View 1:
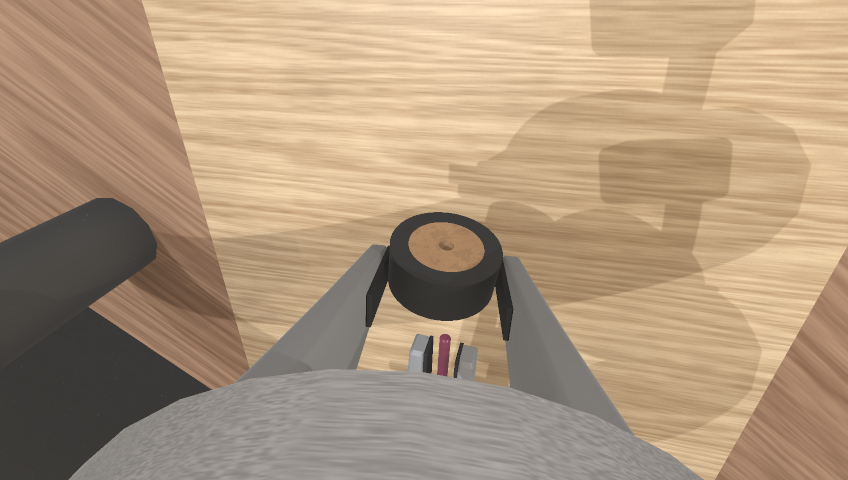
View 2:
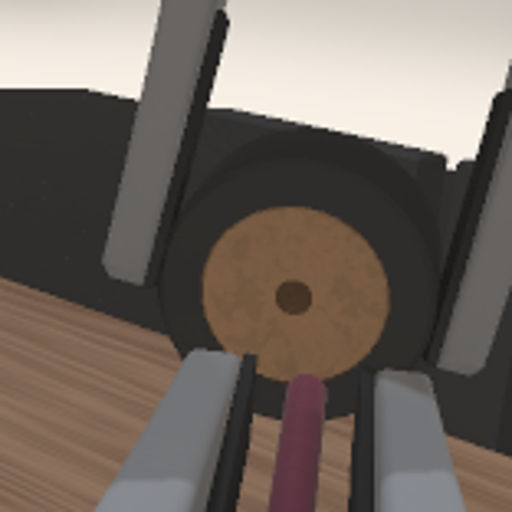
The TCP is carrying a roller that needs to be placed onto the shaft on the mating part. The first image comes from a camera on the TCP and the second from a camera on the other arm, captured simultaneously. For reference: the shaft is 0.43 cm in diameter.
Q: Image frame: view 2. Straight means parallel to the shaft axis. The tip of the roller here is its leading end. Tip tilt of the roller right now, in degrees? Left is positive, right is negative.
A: +4.5°

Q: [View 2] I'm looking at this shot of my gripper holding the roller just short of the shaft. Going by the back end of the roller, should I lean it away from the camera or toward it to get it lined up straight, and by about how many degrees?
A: Away from the camera, 1.9°

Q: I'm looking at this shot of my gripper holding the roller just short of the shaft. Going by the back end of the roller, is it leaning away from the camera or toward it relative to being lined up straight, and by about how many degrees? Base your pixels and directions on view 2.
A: Toward the camera, 1.9°

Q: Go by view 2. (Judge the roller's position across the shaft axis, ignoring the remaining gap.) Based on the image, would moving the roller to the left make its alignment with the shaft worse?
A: Yes

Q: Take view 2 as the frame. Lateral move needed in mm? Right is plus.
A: 3.1 mm
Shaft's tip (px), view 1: [445, 337]
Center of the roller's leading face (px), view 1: [440, 281]
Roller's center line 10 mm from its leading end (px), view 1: [444, 259]
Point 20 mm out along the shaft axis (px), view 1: [448, 298]
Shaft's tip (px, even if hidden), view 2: [306, 390]
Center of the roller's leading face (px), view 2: [293, 297]
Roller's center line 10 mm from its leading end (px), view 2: [304, 270]
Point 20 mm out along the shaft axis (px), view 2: [315, 324]
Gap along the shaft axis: 27.7 mm
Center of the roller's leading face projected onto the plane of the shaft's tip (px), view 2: [278, 384]
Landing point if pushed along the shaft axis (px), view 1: [437, 335]

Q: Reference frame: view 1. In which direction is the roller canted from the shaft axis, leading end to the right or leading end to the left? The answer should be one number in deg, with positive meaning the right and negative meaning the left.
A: -4.2

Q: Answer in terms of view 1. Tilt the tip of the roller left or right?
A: Right
